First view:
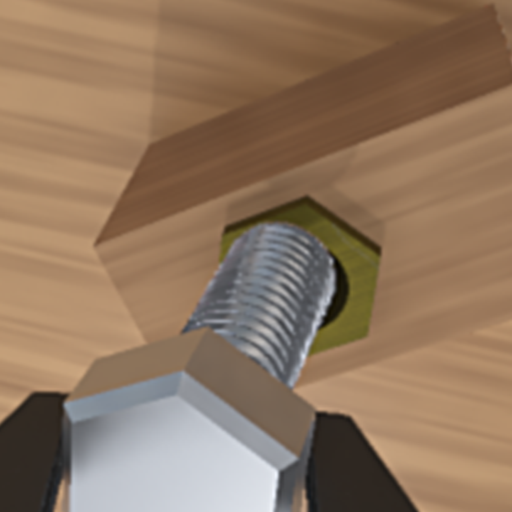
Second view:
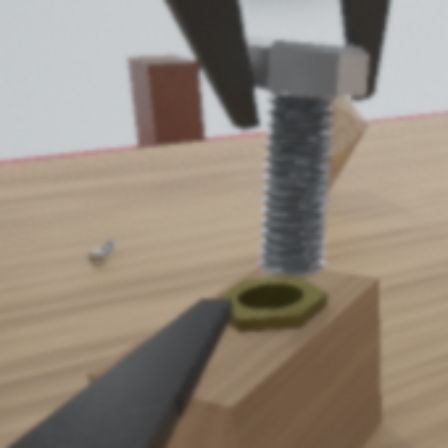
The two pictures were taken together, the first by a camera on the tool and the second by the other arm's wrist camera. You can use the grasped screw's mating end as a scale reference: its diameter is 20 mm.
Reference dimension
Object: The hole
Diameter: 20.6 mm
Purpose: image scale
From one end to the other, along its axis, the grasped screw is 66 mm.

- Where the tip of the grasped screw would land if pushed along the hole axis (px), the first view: [287, 242]

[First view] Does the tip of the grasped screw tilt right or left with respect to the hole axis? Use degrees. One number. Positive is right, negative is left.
+7.4

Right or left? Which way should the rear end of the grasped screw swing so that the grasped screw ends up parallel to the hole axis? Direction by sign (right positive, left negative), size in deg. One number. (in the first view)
+7.4
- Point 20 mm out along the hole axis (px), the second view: [266, 235]
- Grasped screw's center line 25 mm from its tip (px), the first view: [247, 338]
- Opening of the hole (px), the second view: [270, 296]
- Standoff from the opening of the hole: 11 mm
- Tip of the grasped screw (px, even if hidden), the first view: [282, 269]
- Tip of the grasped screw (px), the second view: [291, 268]
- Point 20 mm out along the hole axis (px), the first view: [286, 340]
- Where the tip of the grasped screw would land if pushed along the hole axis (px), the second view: [293, 303]

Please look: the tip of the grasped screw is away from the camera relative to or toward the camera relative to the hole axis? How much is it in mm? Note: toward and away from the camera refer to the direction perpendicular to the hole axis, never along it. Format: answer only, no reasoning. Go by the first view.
9 mm toward

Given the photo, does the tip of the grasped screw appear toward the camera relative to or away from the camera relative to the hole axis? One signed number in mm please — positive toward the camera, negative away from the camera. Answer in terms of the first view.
+9
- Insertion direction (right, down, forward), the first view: [0.15, -0.44, 0.88]
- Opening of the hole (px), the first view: [295, 287]
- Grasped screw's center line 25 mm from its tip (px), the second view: [296, 186]
